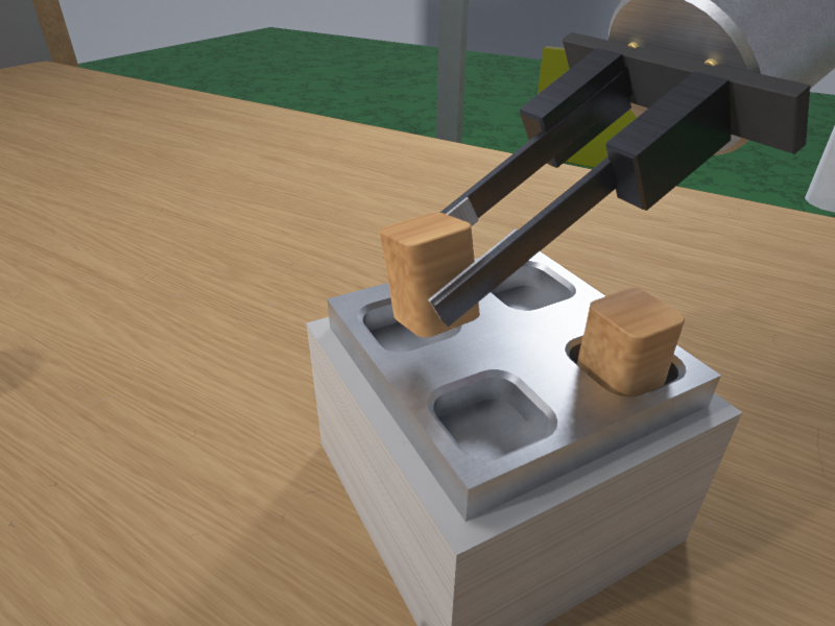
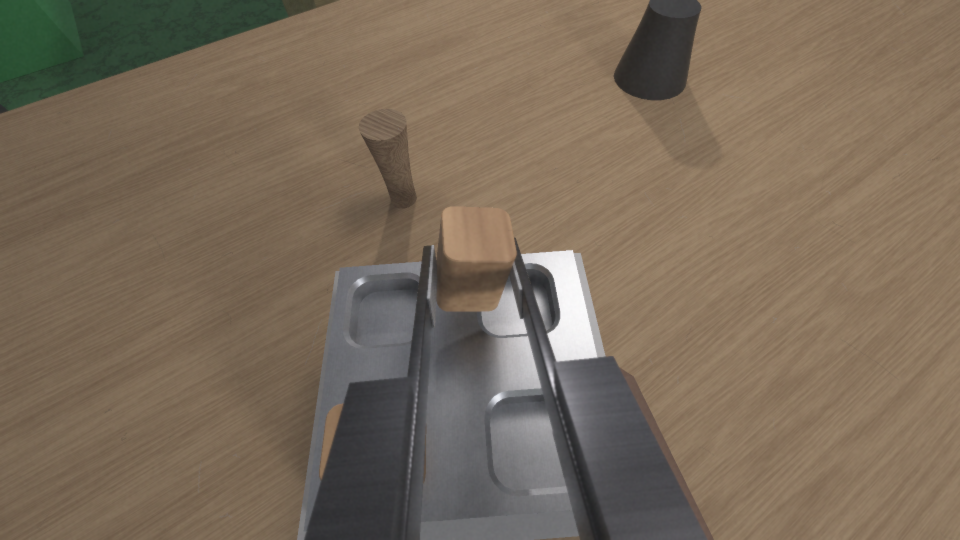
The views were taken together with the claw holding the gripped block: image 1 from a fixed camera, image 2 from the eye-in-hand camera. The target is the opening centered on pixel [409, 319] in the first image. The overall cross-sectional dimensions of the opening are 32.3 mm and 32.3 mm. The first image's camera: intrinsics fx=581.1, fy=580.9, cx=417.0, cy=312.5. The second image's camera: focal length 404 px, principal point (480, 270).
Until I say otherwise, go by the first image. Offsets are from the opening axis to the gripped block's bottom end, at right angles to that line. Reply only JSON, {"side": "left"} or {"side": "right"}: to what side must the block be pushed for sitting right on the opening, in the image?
{"side": "left"}
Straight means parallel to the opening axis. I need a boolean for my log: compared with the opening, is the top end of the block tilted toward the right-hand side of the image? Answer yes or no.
no
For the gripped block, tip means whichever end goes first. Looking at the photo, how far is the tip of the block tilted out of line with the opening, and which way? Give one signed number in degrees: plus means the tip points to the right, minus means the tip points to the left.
8.1°
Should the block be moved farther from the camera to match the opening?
Yes
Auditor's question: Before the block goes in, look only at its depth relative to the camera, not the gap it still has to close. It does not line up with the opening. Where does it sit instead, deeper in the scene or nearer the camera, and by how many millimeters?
Nearer the camera, 18.9 mm
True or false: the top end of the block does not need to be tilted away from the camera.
True
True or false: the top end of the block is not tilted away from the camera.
False
